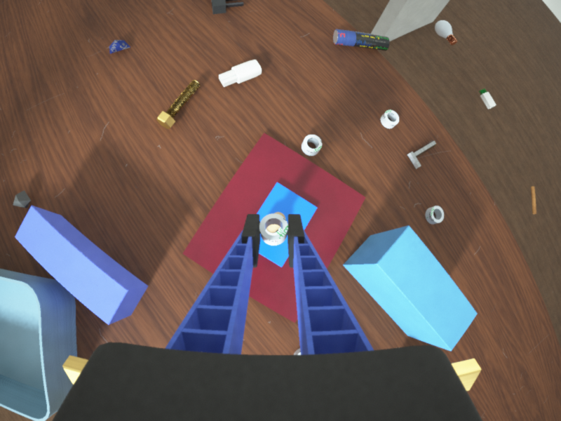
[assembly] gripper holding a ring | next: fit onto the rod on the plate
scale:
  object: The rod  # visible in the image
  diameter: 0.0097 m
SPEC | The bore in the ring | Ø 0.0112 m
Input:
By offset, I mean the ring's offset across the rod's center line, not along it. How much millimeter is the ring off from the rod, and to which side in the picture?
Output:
4 mm to the left
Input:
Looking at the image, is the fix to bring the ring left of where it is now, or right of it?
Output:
The fix is to bring it right.
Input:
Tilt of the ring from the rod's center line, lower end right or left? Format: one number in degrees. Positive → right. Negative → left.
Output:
7
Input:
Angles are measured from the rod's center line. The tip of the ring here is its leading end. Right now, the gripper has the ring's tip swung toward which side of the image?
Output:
Right
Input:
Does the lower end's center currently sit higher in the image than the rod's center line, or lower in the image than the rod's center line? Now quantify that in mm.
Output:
10 mm lower
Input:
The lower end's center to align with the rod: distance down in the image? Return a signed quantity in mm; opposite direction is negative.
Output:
-10
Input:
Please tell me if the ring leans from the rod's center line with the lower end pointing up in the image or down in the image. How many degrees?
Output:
14° down
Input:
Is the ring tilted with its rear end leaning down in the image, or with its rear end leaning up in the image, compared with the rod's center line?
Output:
up
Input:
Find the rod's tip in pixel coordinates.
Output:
(278, 218)
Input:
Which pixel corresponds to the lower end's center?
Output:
(273, 232)
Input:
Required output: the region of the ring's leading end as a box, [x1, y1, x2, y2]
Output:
[260, 220, 287, 245]
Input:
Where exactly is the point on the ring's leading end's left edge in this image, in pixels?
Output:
(260, 232)
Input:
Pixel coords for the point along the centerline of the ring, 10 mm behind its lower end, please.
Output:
(273, 226)
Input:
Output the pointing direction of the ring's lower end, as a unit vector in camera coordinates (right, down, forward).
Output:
[0.00, 0.41, 0.91]
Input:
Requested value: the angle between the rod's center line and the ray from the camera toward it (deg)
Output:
11
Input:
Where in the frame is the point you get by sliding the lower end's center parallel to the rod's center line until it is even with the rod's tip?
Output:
(272, 234)
